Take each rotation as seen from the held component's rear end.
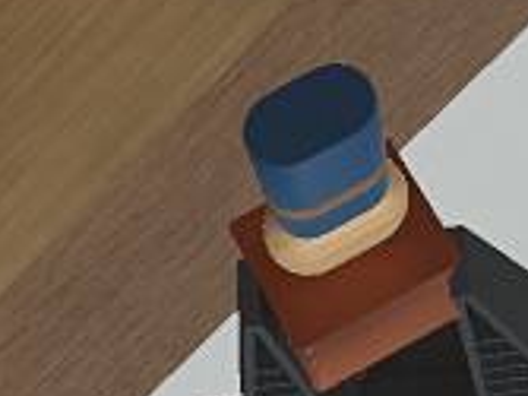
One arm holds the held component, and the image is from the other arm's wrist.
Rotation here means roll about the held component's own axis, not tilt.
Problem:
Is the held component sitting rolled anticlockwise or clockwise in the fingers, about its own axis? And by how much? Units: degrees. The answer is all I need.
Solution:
23 degrees clockwise
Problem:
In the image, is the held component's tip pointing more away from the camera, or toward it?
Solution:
toward
